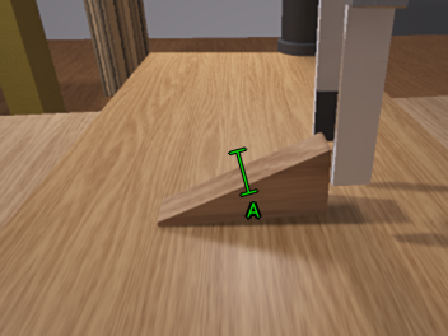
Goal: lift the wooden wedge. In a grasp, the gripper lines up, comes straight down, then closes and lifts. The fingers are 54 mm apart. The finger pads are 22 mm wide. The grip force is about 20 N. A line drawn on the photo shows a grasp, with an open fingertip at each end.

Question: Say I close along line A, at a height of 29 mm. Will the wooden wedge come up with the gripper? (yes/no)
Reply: no
